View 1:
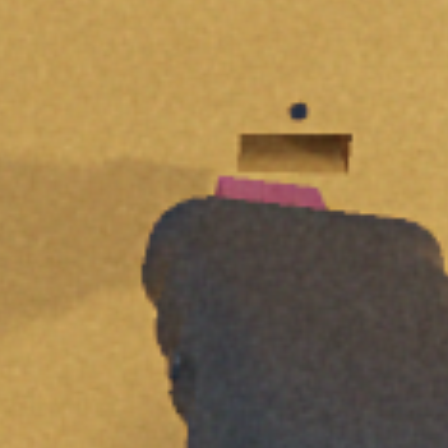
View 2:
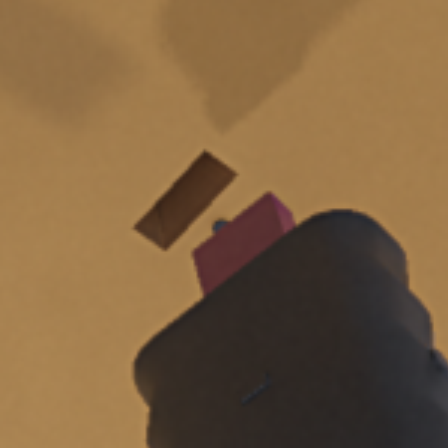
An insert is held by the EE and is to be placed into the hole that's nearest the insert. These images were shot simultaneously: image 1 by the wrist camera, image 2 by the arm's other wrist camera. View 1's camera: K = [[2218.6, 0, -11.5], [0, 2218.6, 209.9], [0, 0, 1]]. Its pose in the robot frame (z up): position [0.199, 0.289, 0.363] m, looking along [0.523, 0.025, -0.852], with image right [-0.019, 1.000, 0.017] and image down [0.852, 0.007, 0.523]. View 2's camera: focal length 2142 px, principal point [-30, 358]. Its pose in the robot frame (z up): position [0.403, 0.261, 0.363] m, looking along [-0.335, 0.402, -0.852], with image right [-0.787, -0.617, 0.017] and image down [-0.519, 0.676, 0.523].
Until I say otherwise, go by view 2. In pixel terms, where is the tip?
[240, 229]
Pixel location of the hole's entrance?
[185, 201]
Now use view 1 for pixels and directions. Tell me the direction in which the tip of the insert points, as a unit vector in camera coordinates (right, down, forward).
[-0.06, -0.45, 0.89]
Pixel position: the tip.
[264, 195]
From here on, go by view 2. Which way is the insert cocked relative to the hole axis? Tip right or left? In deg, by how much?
left, 1.2°
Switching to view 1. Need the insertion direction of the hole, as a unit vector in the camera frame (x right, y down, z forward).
[-0.02, -0.52, 0.85]
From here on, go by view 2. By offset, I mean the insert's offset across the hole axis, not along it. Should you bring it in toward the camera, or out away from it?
Out away from it
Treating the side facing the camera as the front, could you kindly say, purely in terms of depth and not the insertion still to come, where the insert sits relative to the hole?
In front of it
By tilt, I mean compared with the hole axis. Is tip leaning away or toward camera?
toward
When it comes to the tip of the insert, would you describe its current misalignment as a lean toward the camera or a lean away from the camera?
Toward
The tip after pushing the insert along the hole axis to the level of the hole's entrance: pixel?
[226, 178]
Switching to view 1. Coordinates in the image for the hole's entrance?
[294, 153]
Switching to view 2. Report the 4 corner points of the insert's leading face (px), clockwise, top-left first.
[193, 249], [268, 190], [288, 209], [213, 267]
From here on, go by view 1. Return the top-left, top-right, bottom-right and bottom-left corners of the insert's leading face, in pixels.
[219, 175], [314, 186], [307, 214], [213, 203]
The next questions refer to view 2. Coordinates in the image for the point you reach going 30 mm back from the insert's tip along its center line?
[294, 410]
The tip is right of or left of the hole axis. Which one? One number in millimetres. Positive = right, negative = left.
+4.9
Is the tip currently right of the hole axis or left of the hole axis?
right
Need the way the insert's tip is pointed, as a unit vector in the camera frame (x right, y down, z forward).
[-0.06, -0.59, 0.80]
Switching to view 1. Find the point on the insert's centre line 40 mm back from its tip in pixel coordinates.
[342, 401]
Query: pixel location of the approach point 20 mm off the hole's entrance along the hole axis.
[321, 255]
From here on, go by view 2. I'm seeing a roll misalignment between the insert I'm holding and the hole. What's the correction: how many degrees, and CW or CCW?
8.1° CCW
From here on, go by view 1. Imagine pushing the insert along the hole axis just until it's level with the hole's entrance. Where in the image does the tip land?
[250, 139]
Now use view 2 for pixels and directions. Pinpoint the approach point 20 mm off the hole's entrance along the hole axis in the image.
[205, 294]
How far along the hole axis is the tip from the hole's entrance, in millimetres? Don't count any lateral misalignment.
11.5 mm
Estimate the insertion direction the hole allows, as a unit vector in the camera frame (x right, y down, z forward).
[-0.02, -0.52, 0.85]
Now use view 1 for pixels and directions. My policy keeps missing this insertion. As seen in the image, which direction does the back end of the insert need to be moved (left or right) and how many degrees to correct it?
Left, 3.6 degrees
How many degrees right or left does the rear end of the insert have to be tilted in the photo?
3.6° left.
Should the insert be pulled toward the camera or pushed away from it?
pushed
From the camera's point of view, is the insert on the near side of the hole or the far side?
The near side.
